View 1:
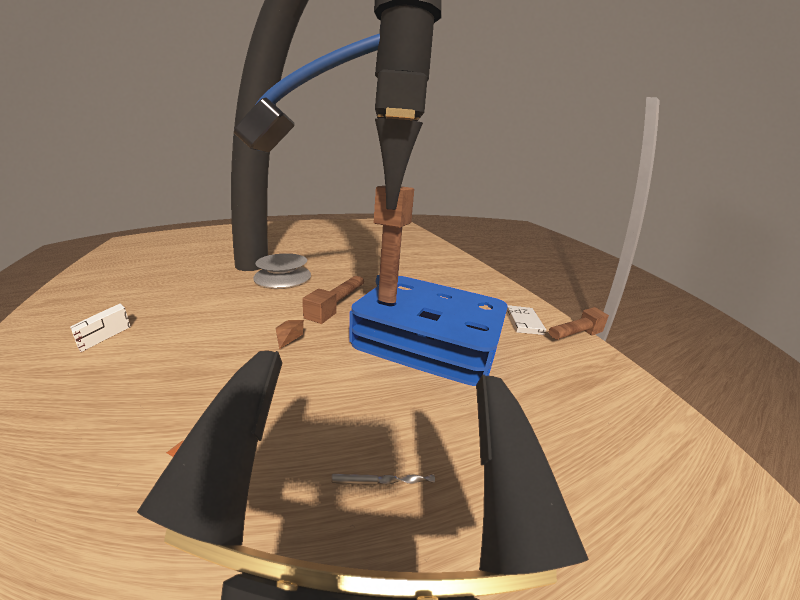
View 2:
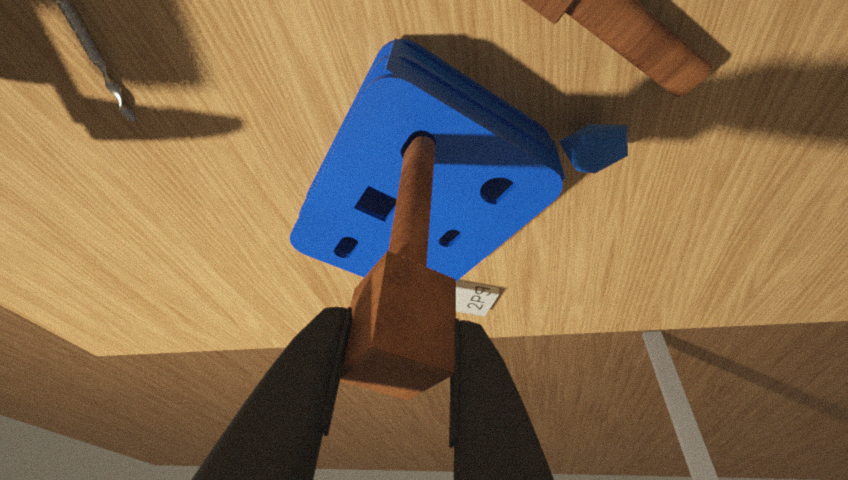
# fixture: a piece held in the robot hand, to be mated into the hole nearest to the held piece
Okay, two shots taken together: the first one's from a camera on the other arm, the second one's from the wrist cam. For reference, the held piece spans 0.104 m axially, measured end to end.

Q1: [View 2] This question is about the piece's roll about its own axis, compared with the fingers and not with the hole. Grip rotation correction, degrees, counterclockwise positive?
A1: +25°
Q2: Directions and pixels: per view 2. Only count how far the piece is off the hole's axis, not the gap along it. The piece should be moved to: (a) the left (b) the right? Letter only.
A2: a
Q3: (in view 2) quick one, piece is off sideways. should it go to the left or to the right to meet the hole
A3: to the left
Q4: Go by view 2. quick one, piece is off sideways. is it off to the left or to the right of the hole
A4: to the right
